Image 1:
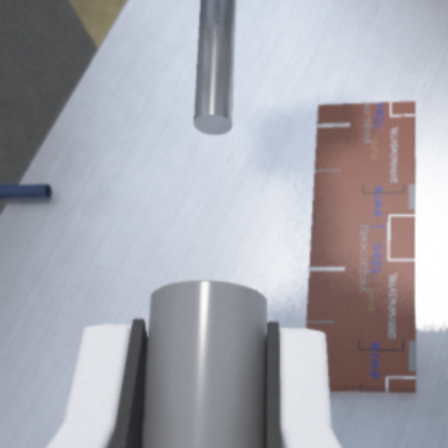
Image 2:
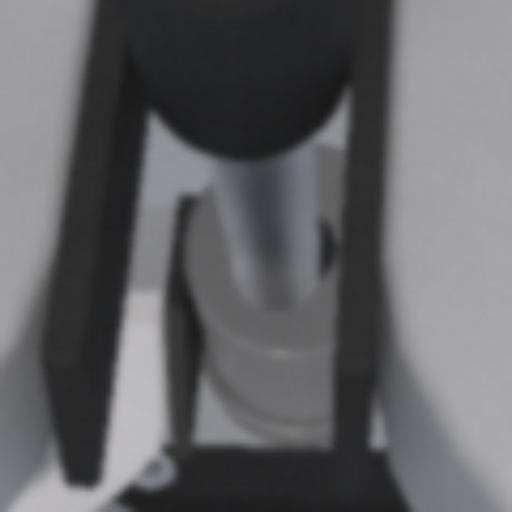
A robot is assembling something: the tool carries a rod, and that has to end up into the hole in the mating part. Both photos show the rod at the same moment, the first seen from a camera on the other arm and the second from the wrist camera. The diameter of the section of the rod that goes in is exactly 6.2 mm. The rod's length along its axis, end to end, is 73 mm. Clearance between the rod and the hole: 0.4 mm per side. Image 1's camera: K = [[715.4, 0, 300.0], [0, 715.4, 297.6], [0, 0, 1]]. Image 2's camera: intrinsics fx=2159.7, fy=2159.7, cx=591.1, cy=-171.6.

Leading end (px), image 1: (212, 125)
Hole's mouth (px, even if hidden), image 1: (209, 298)
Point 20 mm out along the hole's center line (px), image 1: (214, 184)
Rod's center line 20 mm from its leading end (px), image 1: (217, 20)
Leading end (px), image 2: (277, 268)
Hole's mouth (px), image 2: (294, 245)
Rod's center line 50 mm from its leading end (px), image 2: (247, 59)
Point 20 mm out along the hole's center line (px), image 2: (288, 187)
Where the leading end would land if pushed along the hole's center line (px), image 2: (287, 336)
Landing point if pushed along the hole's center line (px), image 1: (205, 282)
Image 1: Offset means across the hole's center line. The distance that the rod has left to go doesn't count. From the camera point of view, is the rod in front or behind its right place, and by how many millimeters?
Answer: In front, 8 mm
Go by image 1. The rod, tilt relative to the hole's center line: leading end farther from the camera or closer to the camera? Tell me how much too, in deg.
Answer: 0 deg
